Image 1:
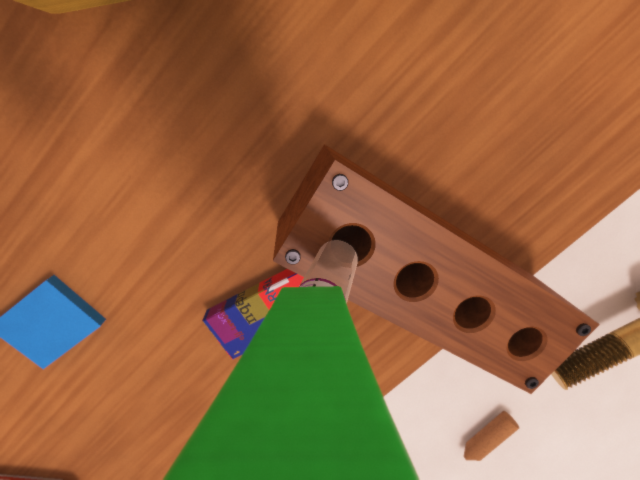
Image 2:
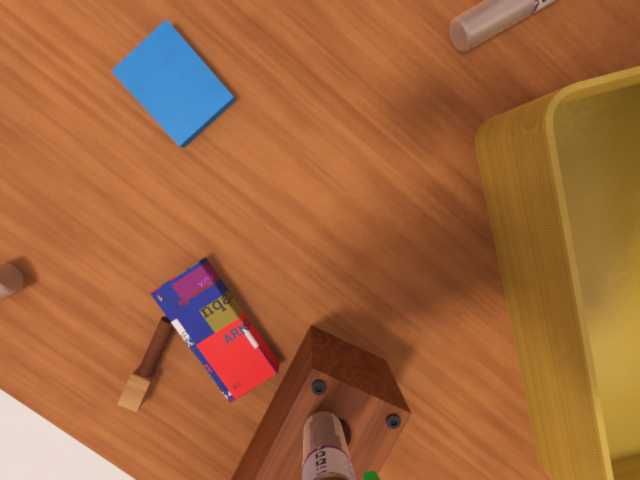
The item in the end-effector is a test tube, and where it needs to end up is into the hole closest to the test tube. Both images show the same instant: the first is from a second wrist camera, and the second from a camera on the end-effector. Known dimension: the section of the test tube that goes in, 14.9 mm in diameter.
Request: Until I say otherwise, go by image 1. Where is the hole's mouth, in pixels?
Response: (351, 245)
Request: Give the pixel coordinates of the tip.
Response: (337, 258)
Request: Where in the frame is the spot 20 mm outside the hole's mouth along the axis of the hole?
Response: (360, 269)
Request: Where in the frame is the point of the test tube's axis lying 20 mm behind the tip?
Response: (328, 282)
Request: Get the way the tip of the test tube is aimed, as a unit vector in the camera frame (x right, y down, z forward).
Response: [0.20, -0.33, 0.92]
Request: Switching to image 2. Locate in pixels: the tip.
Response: (322, 430)
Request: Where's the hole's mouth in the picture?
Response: (332, 437)
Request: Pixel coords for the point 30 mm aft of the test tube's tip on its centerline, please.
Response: (327, 468)
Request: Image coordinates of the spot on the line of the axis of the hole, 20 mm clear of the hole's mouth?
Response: (336, 476)
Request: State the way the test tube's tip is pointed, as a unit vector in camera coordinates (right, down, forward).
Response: [-0.04, 0.15, 0.99]
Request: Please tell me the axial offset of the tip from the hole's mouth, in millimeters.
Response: 3.1 mm
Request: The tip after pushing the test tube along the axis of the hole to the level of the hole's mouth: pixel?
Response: (322, 425)
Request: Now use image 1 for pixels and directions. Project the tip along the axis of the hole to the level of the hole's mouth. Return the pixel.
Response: (336, 254)
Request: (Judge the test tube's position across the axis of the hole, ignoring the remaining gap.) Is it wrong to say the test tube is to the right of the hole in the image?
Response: Yes
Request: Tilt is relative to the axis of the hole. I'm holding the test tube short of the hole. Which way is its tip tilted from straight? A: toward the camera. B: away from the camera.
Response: B
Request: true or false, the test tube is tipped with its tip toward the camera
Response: false
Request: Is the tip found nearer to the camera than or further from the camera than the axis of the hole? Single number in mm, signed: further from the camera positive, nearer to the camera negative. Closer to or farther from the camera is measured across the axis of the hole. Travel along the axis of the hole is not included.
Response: 1.6
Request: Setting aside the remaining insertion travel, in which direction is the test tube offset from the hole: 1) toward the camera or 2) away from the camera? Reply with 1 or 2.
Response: 2
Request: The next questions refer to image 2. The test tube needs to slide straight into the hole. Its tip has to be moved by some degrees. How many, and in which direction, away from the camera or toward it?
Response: 15 degrees, toward the camera.
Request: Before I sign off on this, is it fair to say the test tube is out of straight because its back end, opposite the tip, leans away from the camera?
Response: No
